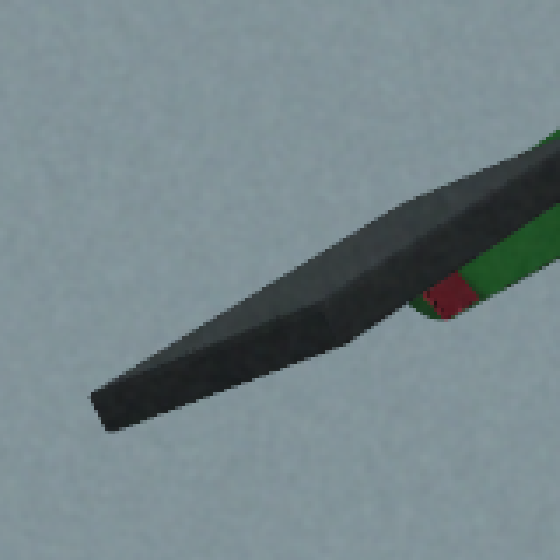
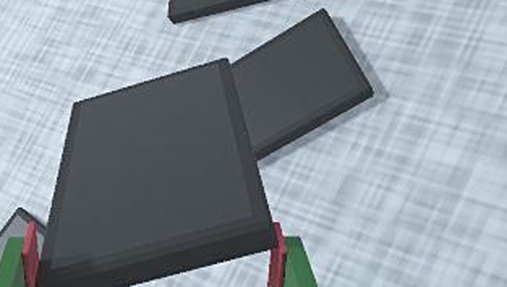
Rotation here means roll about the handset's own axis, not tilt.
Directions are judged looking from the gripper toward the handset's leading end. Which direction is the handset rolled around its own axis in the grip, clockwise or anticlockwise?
anticlockwise
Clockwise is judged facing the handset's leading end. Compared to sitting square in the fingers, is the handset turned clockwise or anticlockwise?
clockwise
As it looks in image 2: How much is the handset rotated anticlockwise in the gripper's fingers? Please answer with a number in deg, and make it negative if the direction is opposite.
17
